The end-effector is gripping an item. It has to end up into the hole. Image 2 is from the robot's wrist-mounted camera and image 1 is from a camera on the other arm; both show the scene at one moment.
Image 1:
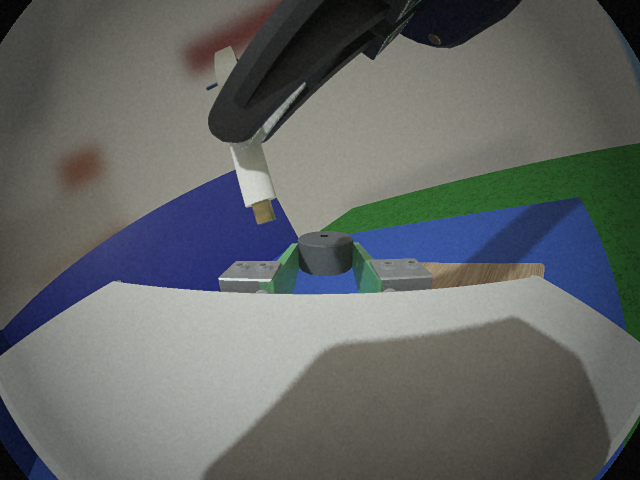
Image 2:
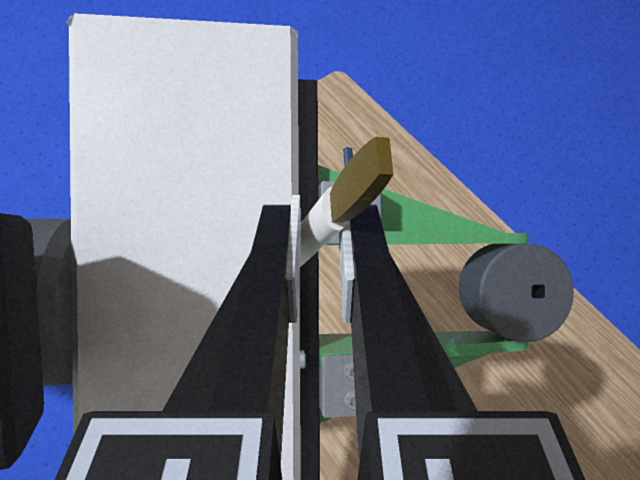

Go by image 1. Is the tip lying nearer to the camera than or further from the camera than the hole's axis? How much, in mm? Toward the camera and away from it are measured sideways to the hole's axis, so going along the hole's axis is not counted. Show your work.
Image 1: tip at [266, 222], hole at [324, 235]
Image 2: tip at [291, 256], hole at [538, 291]
Let g be the gap along the axis, d the offset away from image 1's camera, and s the offset to the right in image 1
s ≈ -18.0 mm
In image 1 it looks 3.3 mm out along the axis: 0.96 g + 0.26 d + 0.02 s = 3.3
In image 2 it looks -50.9 mm out along the axis: 0.54 g + 0.81 d + 0.24 s = -50.9
Solving: g = 23.7 mm, d = -73.3 mm
=> nearer, 73.3 mm
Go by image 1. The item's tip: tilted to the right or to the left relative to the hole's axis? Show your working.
Tip at [266, 222]
50 mm back along its center line: [224, 55]
If it were straight, that would be at [263, 20]
The difference has a component of 48.5 px to the left
At about 3.78 px/mm, that's 48.5 / 3.78 = 12.8 mm
Its back end leans asin(12.8 / 50) = 15° that way, so its tip points to the right
=> right
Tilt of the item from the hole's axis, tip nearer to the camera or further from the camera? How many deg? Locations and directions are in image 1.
nearer, 13°
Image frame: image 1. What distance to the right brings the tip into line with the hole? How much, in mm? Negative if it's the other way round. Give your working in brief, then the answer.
Tip at [266, 222], hole at [324, 235]
Gap along the axis ≈ 23.9 mm
Pushed straight in, it lands at [276, 313]
Its miss has a component of 44.9 px to the left
Scale that way ≈ 2.5 px/mm
Offset = 44.9 / 2.5 = 18.0 mm
=> +18.0
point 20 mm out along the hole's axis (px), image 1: [323, 199]
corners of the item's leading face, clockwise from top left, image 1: [256, 224], [272, 219], [276, 219], [261, 224]
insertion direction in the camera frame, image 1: [0.03, 0.96, 0.29]
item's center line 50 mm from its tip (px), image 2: [377, 162]
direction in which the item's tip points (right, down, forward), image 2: [-0.28, 0.27, 0.92]
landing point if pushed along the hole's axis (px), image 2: [288, 252]
